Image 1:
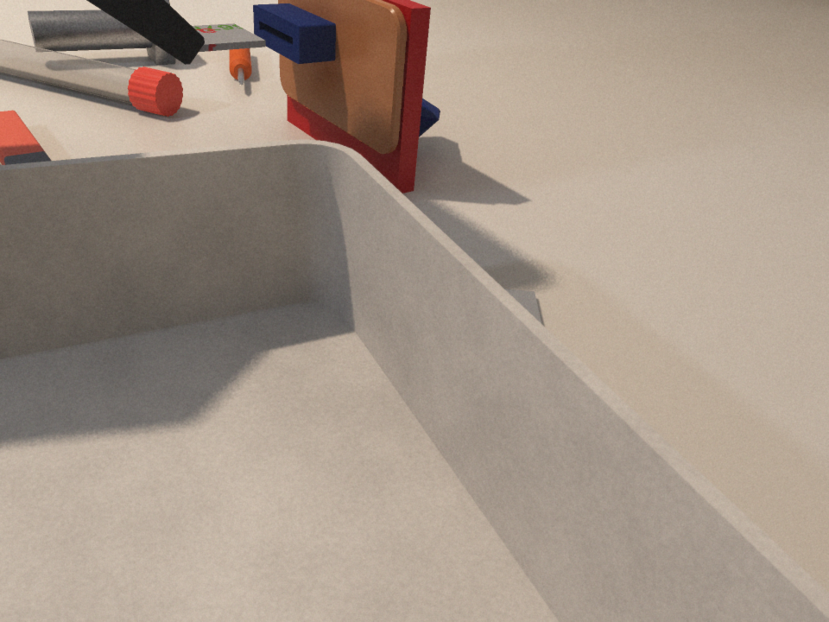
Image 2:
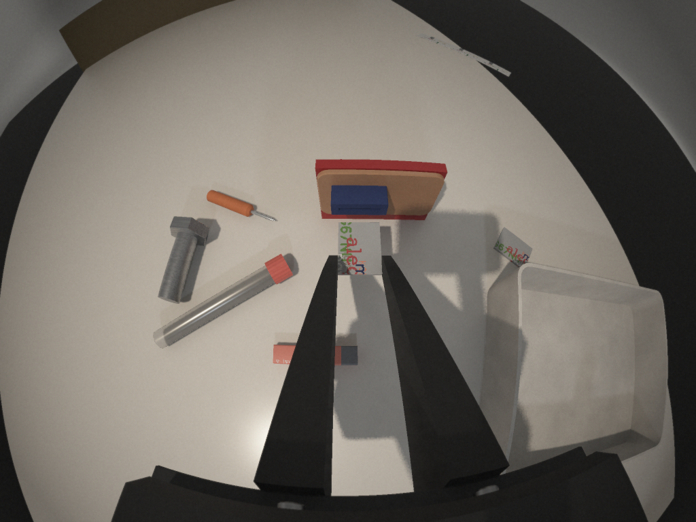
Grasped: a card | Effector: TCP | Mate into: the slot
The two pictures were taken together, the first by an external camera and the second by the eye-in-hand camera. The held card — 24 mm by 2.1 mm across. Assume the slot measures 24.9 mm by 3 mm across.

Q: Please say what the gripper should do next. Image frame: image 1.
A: It's lined up and straight, so guide it straight in.
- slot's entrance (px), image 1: (275, 33)
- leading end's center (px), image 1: (249, 34)
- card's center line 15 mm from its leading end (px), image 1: (207, 37)
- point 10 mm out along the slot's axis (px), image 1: (248, 35)
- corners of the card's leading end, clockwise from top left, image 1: (234, 23), (265, 40), (266, 46), (235, 29)
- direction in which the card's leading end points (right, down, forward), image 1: [0.80, -0.27, 0.53]
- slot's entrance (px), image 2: (359, 209)
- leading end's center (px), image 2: (358, 222)
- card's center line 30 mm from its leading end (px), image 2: (359, 271)
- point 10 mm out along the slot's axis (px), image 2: (359, 224)
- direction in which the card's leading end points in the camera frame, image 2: [0.00, -0.93, 0.37]
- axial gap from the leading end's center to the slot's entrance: 9 mm
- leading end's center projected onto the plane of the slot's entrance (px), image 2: (358, 209)
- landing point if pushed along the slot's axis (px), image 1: (274, 33)
